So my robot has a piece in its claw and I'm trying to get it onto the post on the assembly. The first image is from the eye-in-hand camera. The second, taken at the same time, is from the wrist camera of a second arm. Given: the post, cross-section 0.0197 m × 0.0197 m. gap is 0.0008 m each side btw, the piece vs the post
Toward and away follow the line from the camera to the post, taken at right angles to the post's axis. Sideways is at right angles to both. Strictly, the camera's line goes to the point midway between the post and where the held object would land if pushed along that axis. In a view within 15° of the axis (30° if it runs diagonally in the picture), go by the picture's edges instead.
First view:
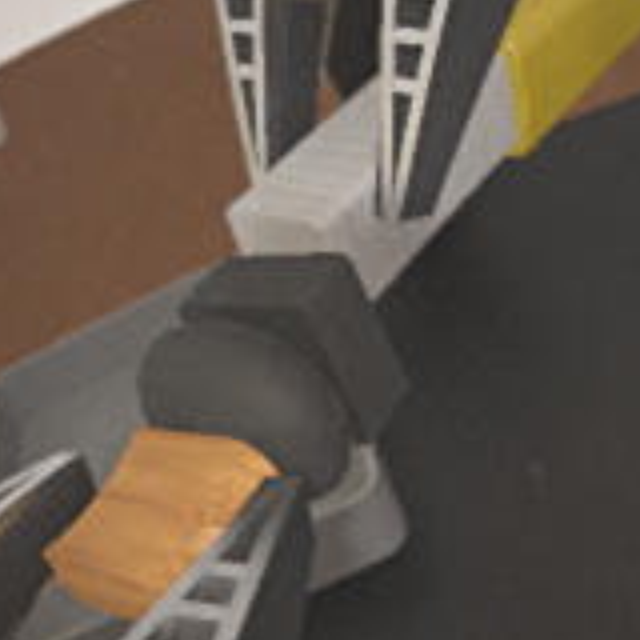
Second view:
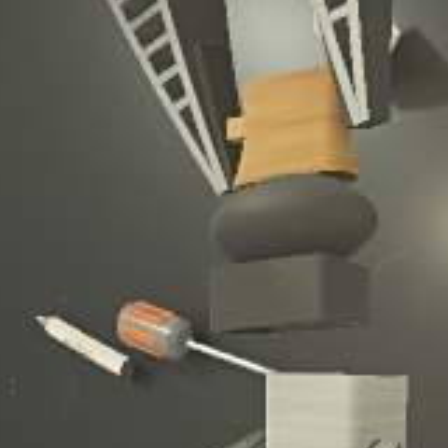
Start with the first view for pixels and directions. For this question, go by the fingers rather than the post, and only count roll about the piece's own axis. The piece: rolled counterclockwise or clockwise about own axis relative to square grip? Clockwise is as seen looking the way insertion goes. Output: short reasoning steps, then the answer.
Across its leading end, its midline runs from [281, 252] to [348, 386]
Square in the fingers, that would run from [294, 253] to [335, 384]
So it's rolled about 11° counterclockwise
So: counterclockwise
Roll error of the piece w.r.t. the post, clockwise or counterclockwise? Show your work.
Across its leading end, its midline runs from [281, 252] to [348, 386]
Matched to the post, that would run from [292, 253] to [337, 384]
So it's rolled about 10° counterclockwise
So: counterclockwise
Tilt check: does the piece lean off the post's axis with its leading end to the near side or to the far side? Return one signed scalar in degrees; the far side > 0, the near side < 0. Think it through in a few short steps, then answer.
If it were straight, the piece would be seen about 61° from end-on
It's seen about 55° from end-on
Its back end leans 61 - 55 = 6° to the near side, so its leading end points to the far side
So: 6
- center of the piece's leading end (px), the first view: [315, 322]
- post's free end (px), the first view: [289, 268]
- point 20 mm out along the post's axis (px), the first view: [206, 359]
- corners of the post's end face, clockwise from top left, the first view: [223, 206], [321, 225], [357, 329], [263, 304]
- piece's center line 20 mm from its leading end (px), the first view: [235, 423]
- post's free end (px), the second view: [338, 375]
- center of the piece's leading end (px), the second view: [293, 328]
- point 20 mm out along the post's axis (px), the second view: [346, 260]
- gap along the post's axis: 8.0 mm
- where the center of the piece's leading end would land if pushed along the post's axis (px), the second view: [291, 373]
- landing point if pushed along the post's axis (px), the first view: [348, 285]
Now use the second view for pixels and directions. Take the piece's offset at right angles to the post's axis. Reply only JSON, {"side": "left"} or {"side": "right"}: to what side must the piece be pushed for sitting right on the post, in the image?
{"side": "right"}
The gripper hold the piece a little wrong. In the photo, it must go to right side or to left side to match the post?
Right side
